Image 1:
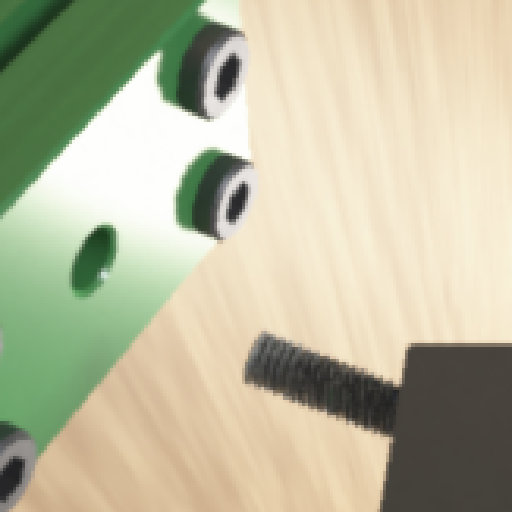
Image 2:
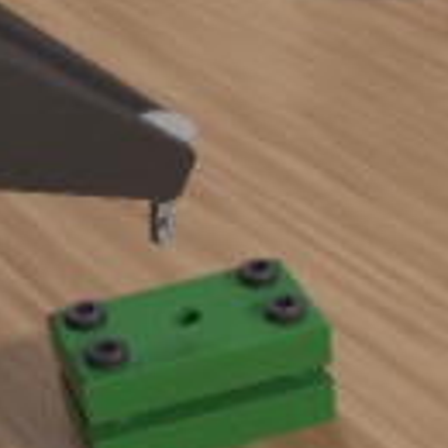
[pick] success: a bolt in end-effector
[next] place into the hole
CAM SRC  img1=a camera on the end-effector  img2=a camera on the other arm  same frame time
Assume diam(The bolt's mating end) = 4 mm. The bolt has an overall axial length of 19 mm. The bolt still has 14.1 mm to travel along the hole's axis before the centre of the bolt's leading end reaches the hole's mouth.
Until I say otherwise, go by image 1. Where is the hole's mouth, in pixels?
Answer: (94, 260)

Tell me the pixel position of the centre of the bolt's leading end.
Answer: (254, 356)

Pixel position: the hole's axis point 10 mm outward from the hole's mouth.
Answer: (216, 314)

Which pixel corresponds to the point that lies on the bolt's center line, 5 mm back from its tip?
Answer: (323, 383)

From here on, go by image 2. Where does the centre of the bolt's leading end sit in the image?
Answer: (162, 239)

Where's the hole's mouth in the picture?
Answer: (184, 316)

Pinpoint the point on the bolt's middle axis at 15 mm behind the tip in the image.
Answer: (163, 149)

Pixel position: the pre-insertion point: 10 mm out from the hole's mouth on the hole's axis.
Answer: (176, 260)

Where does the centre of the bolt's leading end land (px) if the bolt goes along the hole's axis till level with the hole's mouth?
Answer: (173, 319)

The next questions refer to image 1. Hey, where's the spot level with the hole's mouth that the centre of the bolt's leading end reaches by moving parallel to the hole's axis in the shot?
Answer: (79, 278)

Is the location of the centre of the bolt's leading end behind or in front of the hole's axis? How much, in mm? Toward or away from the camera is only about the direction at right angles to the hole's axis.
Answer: In front, 1.0 mm

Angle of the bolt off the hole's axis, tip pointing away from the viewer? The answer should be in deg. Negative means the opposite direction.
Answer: -9

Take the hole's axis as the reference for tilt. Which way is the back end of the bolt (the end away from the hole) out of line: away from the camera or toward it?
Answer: Away from the camera

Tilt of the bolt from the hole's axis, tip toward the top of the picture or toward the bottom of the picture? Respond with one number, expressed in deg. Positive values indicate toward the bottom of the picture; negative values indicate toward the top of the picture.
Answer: 2

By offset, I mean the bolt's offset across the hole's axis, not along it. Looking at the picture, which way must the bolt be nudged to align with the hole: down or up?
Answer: Up

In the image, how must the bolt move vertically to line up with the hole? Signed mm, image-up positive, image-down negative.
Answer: +1.6 mm

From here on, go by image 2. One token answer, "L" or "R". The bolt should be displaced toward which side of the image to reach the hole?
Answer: R
